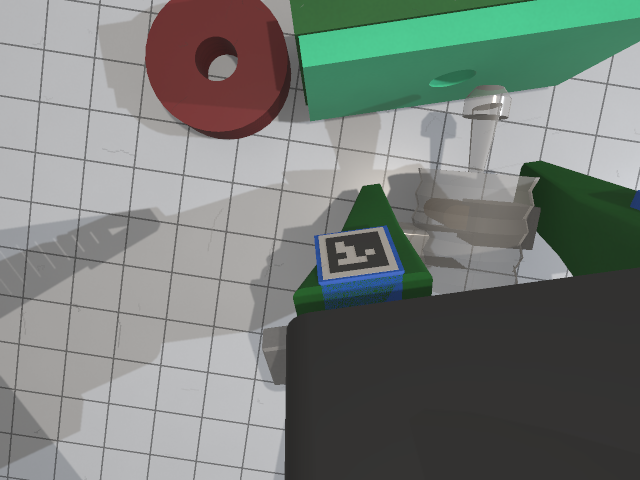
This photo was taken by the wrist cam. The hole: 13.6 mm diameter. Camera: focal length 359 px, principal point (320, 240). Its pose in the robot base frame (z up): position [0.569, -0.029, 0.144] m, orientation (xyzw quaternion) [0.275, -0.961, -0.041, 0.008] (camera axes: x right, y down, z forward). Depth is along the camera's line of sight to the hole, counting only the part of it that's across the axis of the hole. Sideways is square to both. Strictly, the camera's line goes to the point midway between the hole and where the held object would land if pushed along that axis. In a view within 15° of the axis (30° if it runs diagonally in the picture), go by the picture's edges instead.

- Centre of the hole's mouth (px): (452, 78)
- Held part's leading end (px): (489, 87)
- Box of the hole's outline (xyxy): [429, 69, 476, 87]
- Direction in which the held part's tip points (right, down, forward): [0.08, -0.97, -0.22]
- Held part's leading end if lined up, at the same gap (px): (453, 93)
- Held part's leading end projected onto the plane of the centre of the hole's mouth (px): (488, 73)

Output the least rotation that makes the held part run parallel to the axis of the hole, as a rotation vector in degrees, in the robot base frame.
[6, 5, 12]

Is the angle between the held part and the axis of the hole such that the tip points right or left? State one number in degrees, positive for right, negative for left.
+14.6

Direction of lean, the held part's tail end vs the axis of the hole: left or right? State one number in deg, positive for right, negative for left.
-14.6

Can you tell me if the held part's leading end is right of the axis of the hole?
Yes

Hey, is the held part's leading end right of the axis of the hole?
Yes

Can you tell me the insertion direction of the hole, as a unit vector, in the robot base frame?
[0.64, -0.77, 0.00]

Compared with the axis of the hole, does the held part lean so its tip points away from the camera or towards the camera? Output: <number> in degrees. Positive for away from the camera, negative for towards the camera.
-2.2

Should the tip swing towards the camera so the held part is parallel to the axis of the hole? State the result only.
No
